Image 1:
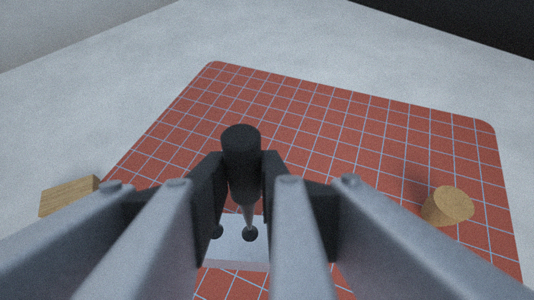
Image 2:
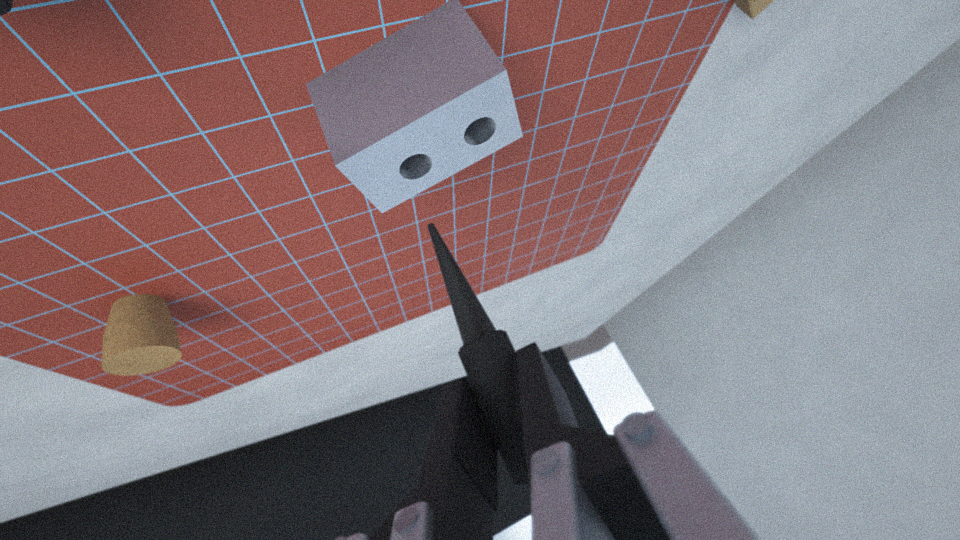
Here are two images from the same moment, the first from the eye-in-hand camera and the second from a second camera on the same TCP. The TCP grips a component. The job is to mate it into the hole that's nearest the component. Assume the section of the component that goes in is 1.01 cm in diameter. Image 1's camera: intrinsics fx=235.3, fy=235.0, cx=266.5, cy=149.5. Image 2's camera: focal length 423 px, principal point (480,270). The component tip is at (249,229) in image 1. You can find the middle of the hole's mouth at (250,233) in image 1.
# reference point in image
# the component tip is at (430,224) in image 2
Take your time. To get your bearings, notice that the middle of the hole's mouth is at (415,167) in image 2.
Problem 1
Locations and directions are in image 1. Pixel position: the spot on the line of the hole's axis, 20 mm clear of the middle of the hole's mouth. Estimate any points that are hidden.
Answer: (246,223)

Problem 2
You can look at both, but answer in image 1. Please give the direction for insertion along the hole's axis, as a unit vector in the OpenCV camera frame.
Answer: [0.03, 0.58, 0.81]

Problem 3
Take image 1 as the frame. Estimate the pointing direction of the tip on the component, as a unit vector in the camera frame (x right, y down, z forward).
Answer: [-0.01, 0.69, 0.72]

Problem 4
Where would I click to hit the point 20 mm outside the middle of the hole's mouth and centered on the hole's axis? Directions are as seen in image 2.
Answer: (437,212)

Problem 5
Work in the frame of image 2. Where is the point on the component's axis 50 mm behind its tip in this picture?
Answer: (500,383)

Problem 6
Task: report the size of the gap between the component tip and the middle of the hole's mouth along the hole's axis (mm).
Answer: 26.1 mm

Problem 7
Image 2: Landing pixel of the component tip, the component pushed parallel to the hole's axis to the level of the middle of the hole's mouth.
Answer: (402,162)

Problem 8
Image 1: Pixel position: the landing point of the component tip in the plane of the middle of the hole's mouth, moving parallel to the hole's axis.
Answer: (253,240)

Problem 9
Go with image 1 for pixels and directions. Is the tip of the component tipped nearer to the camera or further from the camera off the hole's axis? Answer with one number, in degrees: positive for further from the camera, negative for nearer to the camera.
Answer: -7

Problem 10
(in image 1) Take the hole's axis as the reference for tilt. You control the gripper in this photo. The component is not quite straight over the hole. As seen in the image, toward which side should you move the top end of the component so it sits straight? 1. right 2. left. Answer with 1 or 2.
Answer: 2

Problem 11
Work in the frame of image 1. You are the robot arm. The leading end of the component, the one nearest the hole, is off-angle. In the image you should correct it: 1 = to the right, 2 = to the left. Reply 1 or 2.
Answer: 1

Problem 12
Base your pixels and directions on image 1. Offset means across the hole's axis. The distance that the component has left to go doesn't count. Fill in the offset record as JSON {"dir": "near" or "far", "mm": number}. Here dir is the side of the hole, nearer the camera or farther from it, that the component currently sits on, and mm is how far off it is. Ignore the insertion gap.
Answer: {"dir": "near", "mm": 5.6}

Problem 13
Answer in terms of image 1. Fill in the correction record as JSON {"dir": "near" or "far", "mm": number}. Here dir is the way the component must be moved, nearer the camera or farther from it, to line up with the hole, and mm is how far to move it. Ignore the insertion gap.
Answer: {"dir": "far", "mm": 5.6}

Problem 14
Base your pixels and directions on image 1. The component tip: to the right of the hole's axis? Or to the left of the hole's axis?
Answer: right

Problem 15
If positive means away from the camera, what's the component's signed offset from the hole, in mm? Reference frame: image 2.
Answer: -4.5 mm
